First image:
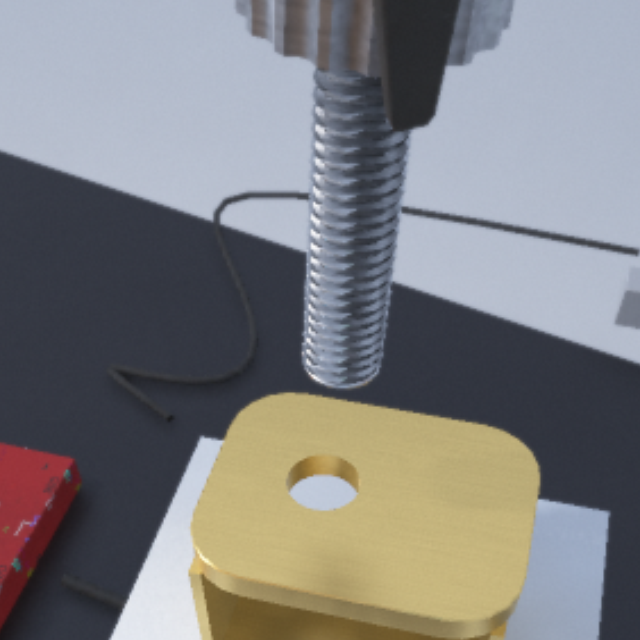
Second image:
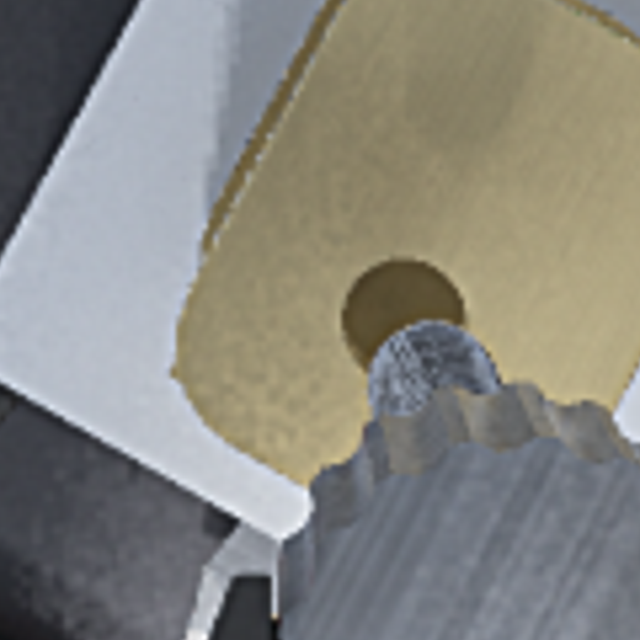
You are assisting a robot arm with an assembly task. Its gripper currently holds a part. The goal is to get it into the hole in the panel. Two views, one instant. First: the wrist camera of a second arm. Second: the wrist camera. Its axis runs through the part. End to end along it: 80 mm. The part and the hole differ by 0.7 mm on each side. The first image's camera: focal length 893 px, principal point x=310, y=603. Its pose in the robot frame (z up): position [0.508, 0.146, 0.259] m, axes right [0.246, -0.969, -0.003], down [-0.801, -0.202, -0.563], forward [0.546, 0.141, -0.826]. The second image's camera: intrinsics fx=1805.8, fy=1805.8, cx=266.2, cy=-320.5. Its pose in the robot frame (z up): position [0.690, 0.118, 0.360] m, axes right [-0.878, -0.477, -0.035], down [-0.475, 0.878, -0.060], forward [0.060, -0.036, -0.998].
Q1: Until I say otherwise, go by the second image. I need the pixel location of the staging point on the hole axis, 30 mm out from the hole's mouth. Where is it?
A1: x=414, y=393
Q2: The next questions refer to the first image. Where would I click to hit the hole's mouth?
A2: x=323, y=481
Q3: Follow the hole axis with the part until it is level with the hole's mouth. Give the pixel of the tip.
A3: x=337, y=485
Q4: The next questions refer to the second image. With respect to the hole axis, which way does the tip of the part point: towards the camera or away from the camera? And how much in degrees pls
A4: Away, 1.6°
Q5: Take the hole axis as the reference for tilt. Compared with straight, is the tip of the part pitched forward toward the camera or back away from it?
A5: The tip is pitched back away from the camera.
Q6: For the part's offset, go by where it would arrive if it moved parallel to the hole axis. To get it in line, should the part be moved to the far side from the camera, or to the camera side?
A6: To the far side from the camera, 2.6 mm.
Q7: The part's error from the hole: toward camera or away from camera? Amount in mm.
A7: Toward camera, 2.6 mm.
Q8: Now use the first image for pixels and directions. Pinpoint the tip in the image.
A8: x=341, y=363
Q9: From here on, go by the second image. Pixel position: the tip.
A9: x=432, y=386
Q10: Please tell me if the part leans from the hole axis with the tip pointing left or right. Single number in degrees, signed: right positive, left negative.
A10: -2.1
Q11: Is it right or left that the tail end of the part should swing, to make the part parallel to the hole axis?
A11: Left
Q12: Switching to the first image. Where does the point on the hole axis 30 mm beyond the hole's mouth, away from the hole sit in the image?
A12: x=324, y=384
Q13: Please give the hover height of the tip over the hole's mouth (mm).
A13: 36.3 mm
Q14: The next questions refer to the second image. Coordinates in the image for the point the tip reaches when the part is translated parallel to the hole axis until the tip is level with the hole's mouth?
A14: x=418, y=300
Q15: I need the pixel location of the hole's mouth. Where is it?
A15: x=404, y=321
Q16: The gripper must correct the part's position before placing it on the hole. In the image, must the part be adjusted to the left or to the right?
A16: To the left
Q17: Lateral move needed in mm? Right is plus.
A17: -2.4 mm
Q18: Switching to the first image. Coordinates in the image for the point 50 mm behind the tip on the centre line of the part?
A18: x=363, y=113
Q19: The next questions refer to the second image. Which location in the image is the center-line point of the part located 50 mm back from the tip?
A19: x=480, y=547
